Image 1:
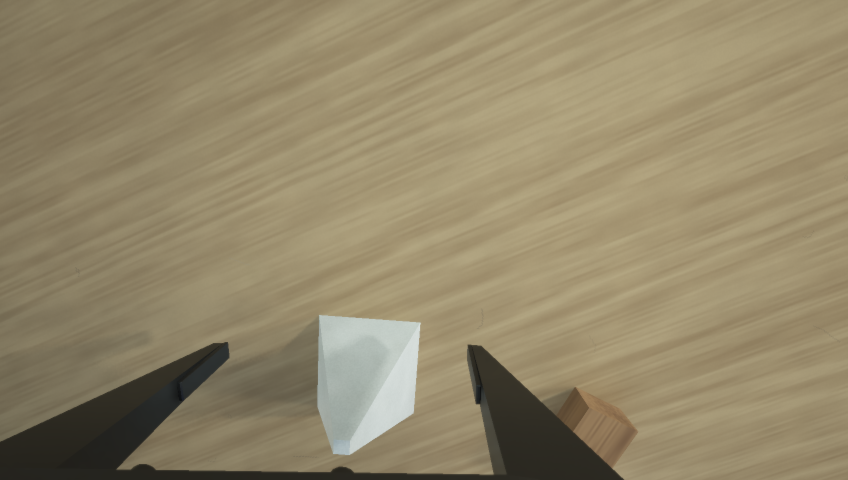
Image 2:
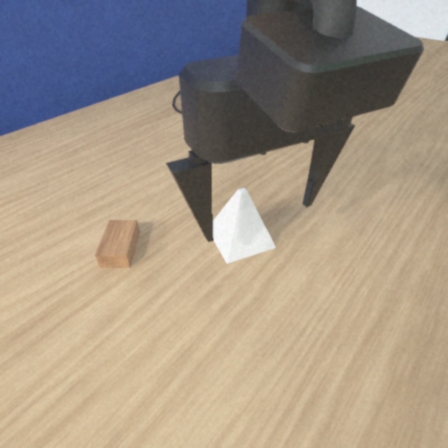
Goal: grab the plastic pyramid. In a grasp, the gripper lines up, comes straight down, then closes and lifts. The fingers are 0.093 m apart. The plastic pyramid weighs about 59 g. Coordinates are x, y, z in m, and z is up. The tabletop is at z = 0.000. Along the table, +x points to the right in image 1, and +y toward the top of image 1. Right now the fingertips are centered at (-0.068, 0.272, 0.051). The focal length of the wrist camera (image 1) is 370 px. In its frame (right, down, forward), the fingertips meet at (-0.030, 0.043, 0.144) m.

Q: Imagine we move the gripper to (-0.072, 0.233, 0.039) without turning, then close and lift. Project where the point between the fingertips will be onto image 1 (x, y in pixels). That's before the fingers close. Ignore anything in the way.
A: (347, 418)

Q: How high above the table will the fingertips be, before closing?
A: 0.039 m

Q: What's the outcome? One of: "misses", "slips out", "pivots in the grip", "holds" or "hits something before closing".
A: holds

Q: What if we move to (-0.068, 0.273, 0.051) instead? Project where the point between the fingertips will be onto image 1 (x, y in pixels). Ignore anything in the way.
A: (347, 348)

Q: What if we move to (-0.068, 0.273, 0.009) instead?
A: (365, 308)

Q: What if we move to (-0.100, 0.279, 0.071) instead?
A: (239, 359)

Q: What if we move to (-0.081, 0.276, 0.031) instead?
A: (328, 319)

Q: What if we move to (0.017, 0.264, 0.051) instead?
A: (566, 369)

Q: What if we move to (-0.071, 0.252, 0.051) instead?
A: (343, 396)

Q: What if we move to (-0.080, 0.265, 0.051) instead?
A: (318, 366)

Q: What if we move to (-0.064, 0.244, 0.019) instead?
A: (371, 372)
